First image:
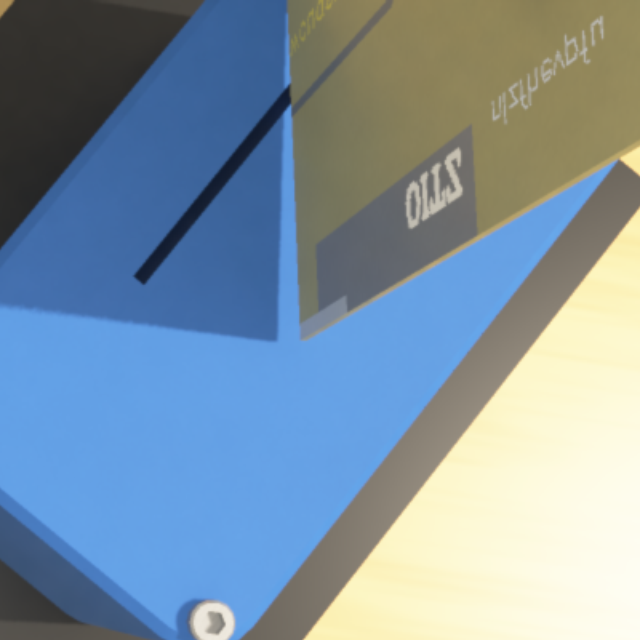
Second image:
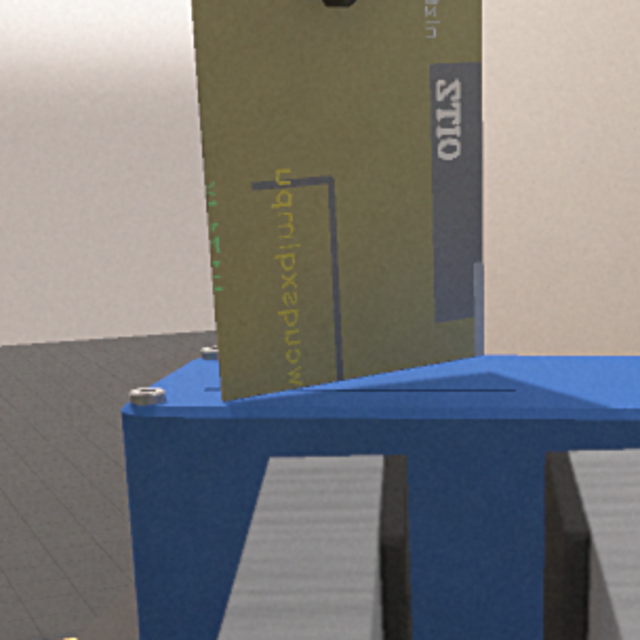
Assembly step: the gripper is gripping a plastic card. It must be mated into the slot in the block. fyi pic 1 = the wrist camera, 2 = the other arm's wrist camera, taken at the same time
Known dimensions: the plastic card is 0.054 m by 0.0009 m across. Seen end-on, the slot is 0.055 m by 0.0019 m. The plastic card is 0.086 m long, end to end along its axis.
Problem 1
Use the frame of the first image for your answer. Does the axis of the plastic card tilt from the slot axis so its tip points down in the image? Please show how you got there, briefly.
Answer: Tip at (295, 144)
30 mm back along its center line: (380, 56)
If it were straight, that would be at (396, 68)
The difference has a component of 12.2 px up in the image
At about 8.63 px/mm, that's 12.2 / 8.63 = 1.4 mm
Its rear end leans asin(1.4 / 30) = 3° that way, so its tip points down in the image
So: yes

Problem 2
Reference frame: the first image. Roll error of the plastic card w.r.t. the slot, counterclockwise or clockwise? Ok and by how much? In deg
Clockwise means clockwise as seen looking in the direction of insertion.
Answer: 39 degrees counterclockwise

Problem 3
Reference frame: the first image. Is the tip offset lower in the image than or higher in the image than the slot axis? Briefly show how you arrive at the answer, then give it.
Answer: Tip at (295, 144), slot at (262, 127)
Gap along the axis ≈ 1.4 mm
Pushed straight in, it lands at (291, 147)
Its miss has a component of 19.4 px down in the image
Scale that way ≈ 7.21 px/mm
Offset = 19.4 / 7.21 = 2.7 mm
So: lower

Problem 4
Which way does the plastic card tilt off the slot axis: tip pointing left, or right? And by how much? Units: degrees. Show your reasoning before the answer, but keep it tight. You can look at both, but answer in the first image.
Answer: Tip at (295, 144)
30 mm back along its center line: (380, 56)
If it were straight, that would be at (396, 68)
The difference has a component of 15.8 px left
At about 8.59 px/mm, that's 15.8 / 8.59 = 1.8 mm
Its rear end leans asin(1.8 / 30) = 3° that way, so its tip points right
So: 3 degrees right
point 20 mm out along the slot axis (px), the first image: (321, 78)
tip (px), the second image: (360, 377)
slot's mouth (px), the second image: (358, 390)
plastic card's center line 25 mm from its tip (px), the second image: (354, 235)
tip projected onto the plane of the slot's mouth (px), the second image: (360, 385)

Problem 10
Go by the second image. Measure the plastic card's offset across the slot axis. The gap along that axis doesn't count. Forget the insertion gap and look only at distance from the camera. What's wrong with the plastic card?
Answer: Too far from the camera.

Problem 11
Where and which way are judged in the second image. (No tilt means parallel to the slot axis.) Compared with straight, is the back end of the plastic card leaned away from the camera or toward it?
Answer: Toward the camera
